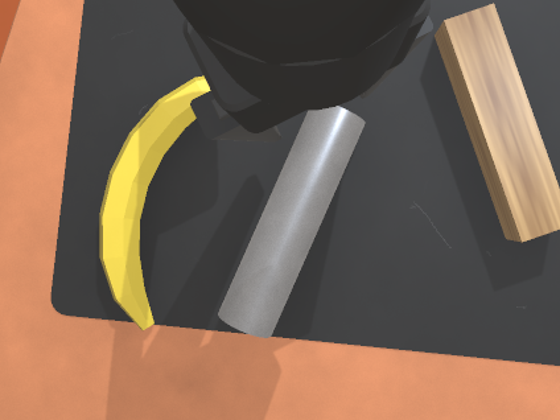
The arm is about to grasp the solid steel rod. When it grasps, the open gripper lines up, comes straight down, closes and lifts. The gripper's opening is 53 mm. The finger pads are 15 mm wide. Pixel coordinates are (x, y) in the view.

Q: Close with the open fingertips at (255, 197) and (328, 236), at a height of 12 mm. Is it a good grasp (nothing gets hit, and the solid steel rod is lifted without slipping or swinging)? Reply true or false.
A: true
